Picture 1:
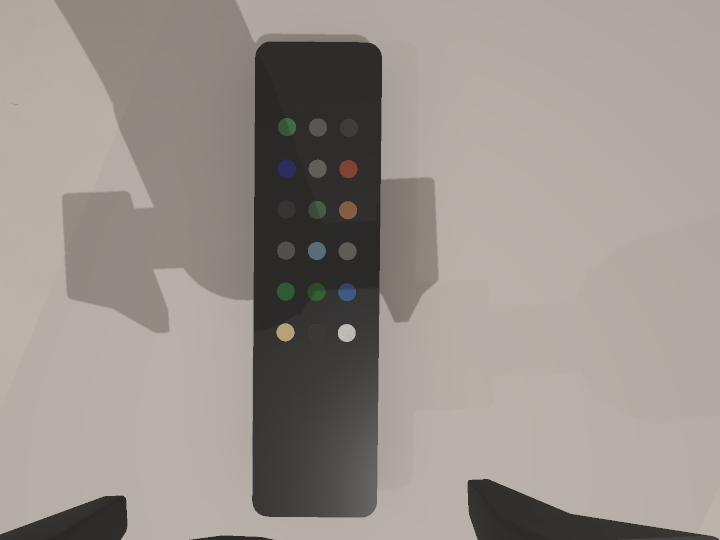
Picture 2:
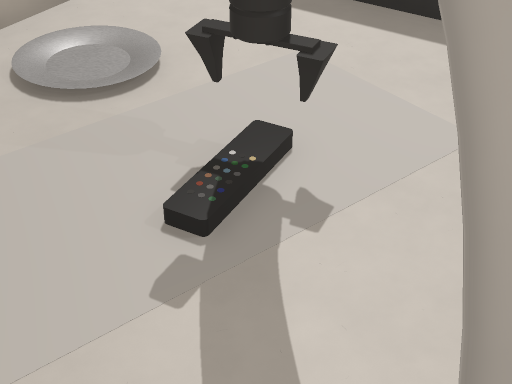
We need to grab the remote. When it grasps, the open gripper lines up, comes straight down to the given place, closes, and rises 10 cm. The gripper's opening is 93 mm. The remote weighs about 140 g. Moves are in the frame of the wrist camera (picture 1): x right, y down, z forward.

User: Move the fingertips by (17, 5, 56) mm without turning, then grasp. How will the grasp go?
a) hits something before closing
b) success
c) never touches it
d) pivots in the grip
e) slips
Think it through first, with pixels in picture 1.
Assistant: Open fingertips: (241, 453) and (480, 442)
Their height above the table: 22 mm
Way in: clear.
Between the pads: nothing. They close 2 mm short of it.
Answer: c

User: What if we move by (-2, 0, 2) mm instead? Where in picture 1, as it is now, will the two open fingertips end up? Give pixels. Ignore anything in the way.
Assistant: (123, 507) and (458, 492)

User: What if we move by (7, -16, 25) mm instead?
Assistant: (185, 423) and (472, 410)

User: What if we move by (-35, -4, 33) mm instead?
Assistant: (69, 453) and (342, 440)
